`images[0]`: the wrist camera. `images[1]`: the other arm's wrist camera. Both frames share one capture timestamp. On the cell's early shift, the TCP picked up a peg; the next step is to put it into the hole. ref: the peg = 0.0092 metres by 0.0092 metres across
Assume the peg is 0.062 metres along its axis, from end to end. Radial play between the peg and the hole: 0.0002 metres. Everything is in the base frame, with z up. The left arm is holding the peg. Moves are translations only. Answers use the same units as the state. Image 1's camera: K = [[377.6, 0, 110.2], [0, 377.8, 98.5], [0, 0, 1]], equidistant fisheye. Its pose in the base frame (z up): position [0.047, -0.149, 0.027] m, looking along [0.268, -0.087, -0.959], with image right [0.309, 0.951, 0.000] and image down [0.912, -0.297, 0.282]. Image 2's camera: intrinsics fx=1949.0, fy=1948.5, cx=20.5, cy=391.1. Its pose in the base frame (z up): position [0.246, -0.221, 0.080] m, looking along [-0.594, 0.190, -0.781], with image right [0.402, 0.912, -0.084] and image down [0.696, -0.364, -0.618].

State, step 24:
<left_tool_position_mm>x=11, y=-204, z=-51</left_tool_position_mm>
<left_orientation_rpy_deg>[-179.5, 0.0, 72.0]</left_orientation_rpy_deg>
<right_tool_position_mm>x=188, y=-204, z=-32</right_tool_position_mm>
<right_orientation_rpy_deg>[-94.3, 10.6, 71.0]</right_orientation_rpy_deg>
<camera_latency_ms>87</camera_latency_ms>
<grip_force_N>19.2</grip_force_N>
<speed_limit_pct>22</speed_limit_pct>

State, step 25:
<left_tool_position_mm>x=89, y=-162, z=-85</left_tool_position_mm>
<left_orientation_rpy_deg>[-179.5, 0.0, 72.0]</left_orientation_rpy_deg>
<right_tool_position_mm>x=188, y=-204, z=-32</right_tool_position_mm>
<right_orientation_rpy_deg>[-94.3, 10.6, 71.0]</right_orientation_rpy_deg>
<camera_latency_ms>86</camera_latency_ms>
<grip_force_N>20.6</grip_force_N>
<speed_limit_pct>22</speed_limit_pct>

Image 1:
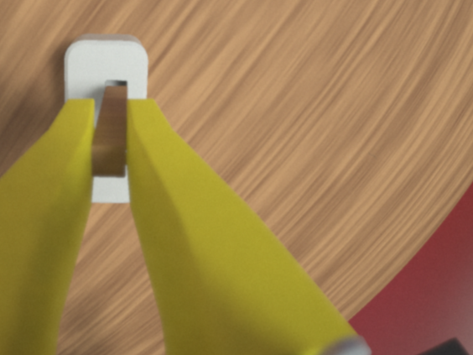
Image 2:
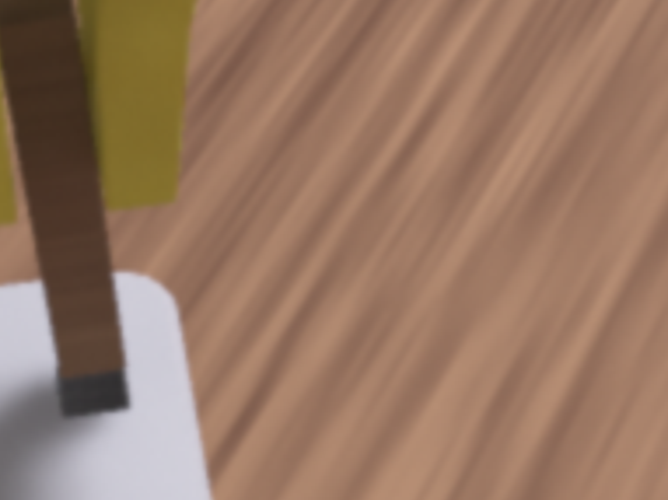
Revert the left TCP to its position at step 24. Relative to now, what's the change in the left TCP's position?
x=-78, y=-42, z=34

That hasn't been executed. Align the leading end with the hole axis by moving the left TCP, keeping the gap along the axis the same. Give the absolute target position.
x=89, y=-162, z=-85
